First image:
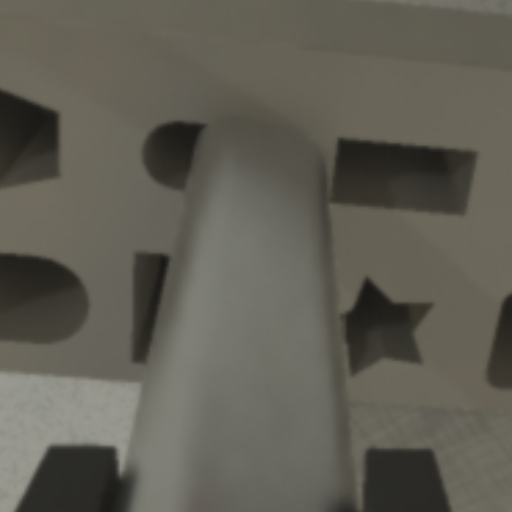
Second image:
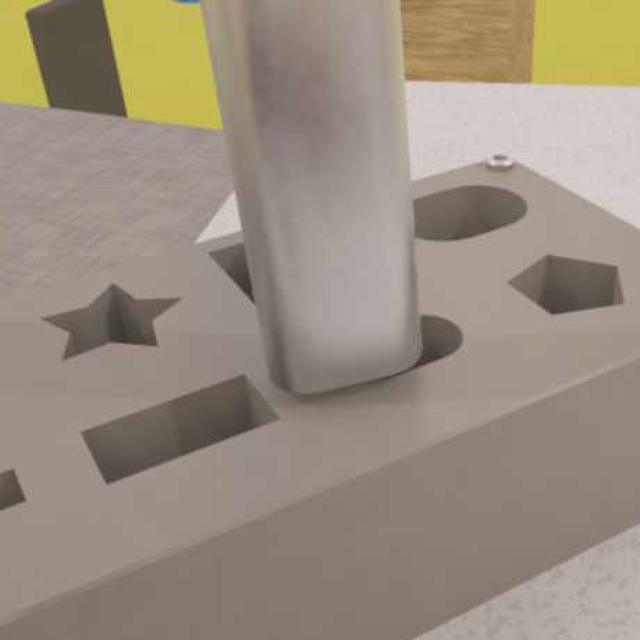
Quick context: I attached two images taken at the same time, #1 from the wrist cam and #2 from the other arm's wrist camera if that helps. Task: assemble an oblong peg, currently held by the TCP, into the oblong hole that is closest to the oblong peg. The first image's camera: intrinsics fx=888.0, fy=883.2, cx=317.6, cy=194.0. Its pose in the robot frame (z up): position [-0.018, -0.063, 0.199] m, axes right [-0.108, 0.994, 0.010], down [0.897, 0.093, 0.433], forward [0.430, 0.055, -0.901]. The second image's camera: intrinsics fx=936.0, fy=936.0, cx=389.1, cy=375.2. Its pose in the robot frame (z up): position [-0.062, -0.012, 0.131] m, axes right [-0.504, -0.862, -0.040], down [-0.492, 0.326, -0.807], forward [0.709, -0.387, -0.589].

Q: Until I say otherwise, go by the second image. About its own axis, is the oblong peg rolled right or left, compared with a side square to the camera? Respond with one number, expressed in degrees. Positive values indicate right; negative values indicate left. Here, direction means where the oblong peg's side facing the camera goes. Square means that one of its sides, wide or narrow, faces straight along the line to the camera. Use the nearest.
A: 11

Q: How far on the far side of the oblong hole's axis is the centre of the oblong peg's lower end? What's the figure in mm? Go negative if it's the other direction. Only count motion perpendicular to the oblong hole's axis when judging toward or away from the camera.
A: -7

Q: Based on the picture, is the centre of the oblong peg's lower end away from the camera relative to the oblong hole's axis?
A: No

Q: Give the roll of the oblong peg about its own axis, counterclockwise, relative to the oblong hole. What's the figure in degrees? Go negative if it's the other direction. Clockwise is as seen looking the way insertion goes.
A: -13

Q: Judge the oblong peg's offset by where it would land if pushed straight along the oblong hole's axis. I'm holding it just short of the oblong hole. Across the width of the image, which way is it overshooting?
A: To the left.

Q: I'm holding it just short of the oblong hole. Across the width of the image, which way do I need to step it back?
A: To the right.

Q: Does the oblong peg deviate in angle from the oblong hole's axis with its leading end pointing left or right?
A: Right
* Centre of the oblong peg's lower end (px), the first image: [261, 159]
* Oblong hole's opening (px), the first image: [208, 159]
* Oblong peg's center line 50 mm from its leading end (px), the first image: [252, 311]
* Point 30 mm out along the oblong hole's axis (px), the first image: [189, 232]
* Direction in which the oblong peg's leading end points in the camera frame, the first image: [-0.03, -0.46, 0.89]
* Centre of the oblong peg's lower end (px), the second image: [345, 359]
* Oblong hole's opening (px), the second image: [392, 347]
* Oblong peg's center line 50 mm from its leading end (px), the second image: [306, 41]
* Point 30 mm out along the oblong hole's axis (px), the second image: [385, 182]
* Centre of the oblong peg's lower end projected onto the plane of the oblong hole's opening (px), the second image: [346, 374]
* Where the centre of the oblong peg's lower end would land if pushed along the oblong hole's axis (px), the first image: [262, 153]
